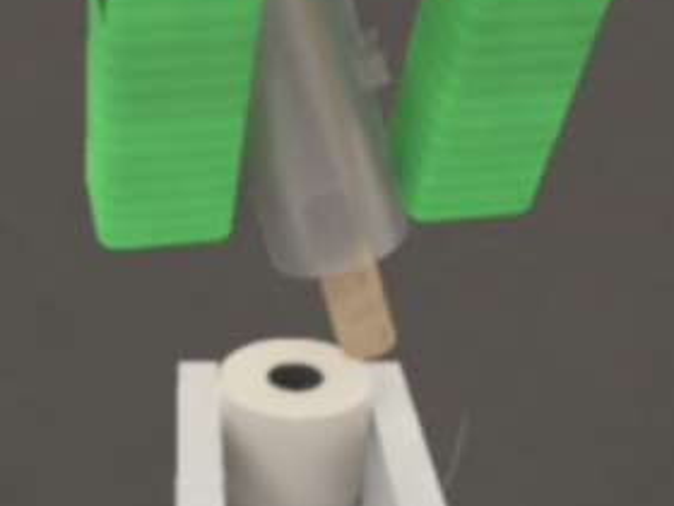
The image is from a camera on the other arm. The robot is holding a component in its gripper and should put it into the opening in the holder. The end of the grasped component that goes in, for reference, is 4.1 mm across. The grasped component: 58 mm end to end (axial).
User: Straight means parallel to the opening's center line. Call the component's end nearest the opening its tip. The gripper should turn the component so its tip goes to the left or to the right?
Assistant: So the tip goes to the left.

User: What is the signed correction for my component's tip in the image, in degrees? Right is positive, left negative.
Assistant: -18°

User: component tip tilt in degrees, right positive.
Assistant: 18

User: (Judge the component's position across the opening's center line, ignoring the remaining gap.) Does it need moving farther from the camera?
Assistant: Yes.

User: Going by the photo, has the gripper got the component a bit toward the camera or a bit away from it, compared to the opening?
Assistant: A bit toward the camera, 3.6 mm.

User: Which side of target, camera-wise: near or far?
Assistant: Near.

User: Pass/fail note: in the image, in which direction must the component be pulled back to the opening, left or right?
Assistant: Left

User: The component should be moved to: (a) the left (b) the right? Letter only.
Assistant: a

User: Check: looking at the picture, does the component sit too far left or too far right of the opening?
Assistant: Too far right
